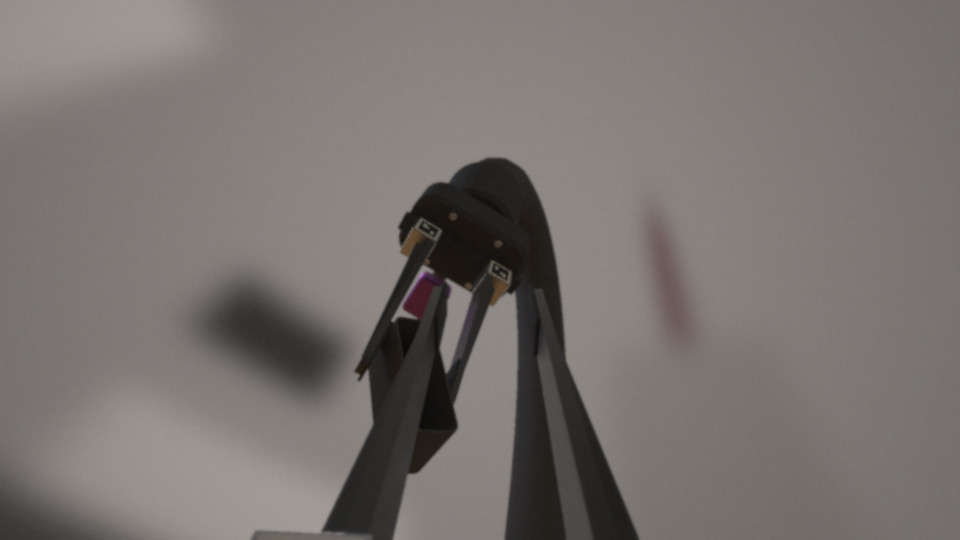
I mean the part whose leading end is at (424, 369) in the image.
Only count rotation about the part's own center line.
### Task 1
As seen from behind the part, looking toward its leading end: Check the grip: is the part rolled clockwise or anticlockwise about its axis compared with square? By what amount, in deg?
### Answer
clockwise, 27.8°

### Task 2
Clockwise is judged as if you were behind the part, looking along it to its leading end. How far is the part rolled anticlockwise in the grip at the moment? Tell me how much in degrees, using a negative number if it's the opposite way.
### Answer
-27.8
